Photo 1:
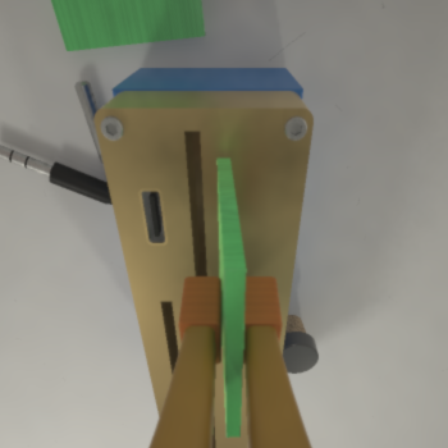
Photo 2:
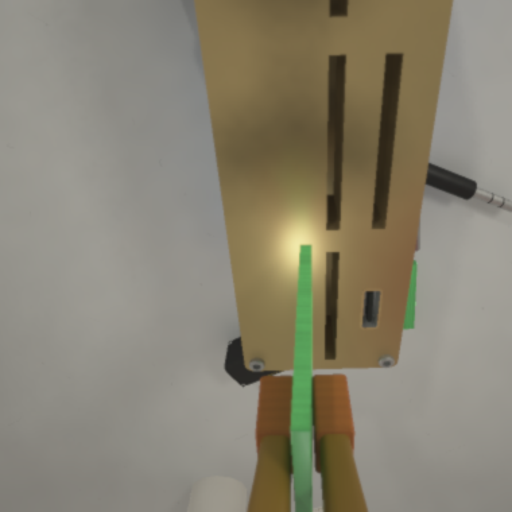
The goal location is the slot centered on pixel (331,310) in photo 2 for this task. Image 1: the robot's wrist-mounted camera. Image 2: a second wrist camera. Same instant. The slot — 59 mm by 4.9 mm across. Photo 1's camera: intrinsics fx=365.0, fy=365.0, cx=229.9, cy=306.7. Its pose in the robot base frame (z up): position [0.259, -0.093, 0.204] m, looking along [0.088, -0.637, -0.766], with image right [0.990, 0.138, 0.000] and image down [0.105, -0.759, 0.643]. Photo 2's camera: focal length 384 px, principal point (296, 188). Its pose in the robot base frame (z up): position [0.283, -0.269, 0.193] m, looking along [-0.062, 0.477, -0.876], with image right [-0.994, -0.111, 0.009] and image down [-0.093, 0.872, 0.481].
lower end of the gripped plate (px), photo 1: (224, 239)
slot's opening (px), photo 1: (197, 218)
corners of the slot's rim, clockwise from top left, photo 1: (184, 131), (200, 131), (207, 283), (195, 283)
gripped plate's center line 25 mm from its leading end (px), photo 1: (227, 278)
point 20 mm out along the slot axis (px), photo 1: (193, 246)
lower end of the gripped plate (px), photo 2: (306, 305)
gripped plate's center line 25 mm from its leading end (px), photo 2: (305, 362)
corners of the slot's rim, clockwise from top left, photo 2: (326, 252), (339, 251), (335, 359), (324, 359)
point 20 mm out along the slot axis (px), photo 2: (336, 353)
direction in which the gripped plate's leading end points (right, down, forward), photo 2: [0.04, -0.48, 0.88]
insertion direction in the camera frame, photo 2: [-0.01, -0.48, 0.88]
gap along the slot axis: 3.3 mm
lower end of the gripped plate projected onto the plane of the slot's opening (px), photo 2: (306, 299)
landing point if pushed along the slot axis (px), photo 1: (224, 234)
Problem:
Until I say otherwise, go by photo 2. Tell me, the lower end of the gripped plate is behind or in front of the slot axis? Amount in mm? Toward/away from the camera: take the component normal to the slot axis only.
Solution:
7.3 mm in front
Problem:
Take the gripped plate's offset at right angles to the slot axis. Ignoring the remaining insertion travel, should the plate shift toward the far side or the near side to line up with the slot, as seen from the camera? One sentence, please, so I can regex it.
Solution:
It should shift toward the far side.
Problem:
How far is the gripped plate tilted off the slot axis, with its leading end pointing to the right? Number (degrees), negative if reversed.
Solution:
3
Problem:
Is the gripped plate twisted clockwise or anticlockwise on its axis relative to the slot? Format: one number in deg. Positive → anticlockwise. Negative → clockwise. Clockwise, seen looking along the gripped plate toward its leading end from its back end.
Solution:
0
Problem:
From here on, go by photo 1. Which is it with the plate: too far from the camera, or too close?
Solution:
Too far from the camera, 5.6 mm.
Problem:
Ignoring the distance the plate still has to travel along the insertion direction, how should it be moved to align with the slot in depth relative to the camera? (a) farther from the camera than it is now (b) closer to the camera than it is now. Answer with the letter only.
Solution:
b
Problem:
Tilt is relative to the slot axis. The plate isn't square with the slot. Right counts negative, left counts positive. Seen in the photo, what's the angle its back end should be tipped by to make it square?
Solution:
3°
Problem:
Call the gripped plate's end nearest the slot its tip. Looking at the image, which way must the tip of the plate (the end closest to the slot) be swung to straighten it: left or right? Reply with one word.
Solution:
right
